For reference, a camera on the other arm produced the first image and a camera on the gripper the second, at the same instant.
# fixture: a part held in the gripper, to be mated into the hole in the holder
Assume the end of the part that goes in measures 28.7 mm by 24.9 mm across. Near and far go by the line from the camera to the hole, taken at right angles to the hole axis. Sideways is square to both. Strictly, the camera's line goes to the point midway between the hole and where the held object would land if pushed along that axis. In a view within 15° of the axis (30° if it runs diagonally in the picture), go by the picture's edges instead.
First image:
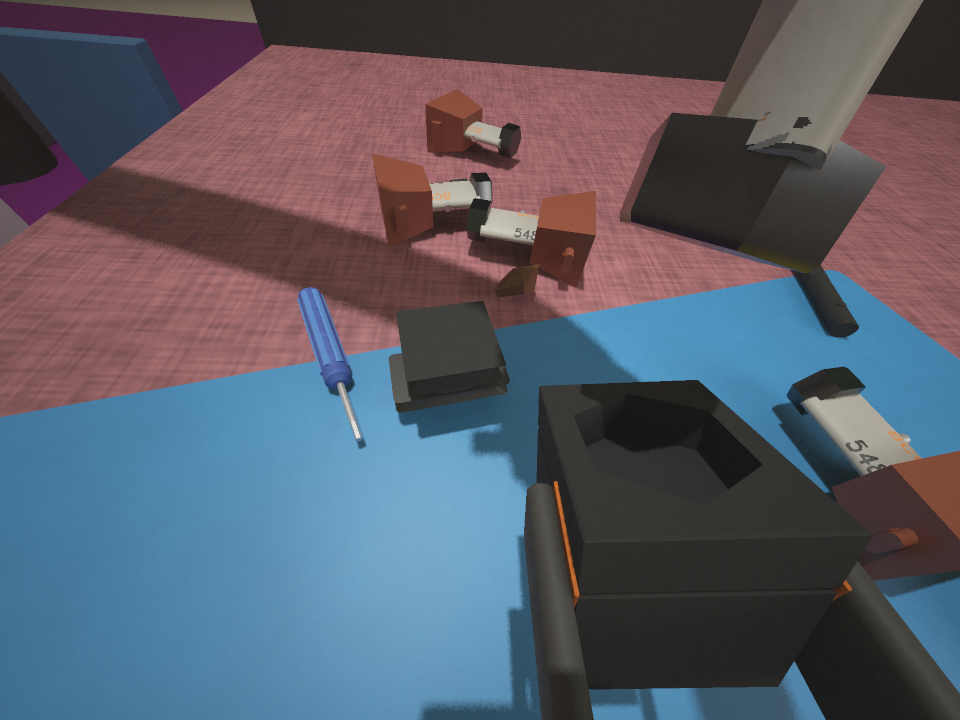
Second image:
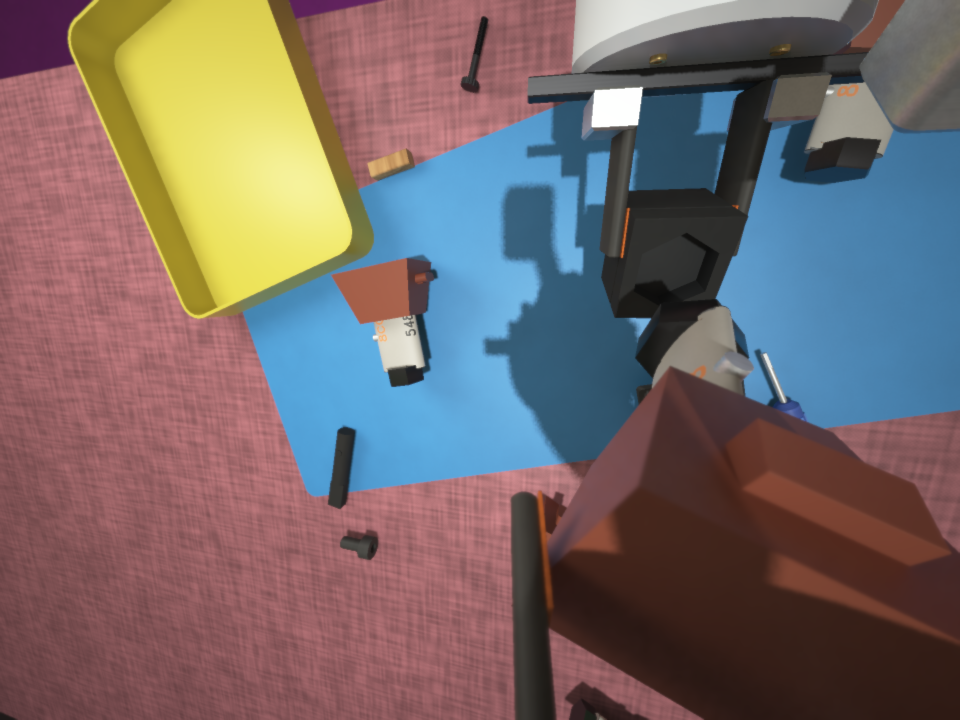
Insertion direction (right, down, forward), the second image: [0.12, -0.62, 0.77]

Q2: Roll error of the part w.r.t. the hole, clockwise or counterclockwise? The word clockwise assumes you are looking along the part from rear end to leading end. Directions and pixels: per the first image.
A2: Clockwise
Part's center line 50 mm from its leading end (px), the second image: (686,456)
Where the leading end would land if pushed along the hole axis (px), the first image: (663,418)
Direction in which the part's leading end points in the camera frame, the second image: [0.41, -0.59, 0.69]

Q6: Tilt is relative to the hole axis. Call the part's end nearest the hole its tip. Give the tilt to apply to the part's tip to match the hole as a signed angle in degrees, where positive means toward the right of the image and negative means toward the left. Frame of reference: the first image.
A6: +15.2°

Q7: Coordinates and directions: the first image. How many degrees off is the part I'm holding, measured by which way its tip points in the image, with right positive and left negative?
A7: -15.2°
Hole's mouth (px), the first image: (657,437)
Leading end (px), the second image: (688,334)
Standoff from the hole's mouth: 32.3 mm

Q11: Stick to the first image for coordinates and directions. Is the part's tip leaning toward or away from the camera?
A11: It's leaning toward the camera.

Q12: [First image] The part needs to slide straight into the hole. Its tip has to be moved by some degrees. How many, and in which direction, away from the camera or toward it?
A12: 9.4 degrees, away from the camera.
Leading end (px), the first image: (700,243)
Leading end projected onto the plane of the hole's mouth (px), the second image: (660,287)

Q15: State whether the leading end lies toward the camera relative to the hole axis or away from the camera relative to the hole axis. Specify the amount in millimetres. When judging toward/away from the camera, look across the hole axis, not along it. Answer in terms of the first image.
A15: Away, 6.8 mm

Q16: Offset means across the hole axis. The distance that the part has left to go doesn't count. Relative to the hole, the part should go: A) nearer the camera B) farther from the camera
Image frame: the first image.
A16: A
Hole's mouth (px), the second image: (674,273)
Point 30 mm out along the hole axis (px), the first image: (692,267)
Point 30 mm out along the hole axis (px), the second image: (704,315)
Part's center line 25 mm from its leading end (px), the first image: (804,41)
